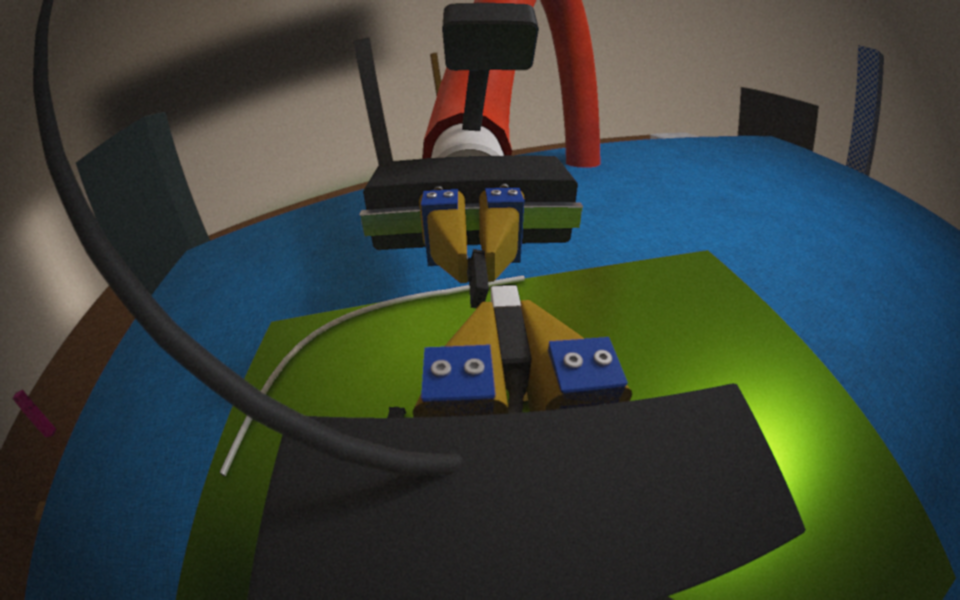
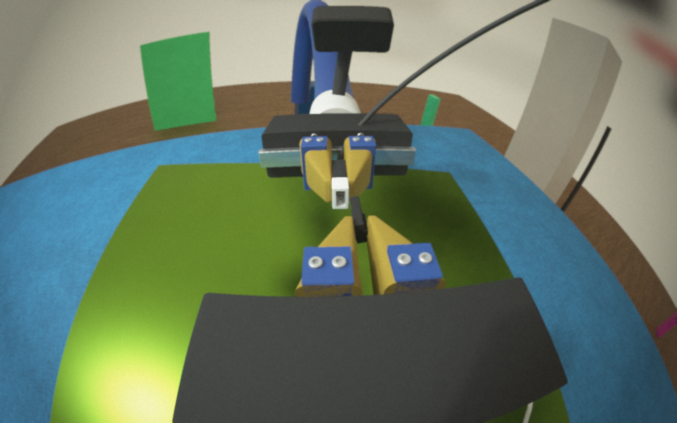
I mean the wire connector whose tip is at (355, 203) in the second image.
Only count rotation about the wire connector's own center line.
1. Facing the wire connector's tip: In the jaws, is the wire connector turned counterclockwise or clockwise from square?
clockwise

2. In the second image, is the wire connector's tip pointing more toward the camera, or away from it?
away

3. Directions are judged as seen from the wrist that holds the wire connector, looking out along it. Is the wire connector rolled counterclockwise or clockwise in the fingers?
counterclockwise

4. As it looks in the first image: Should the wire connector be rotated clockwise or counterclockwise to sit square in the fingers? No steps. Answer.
counterclockwise
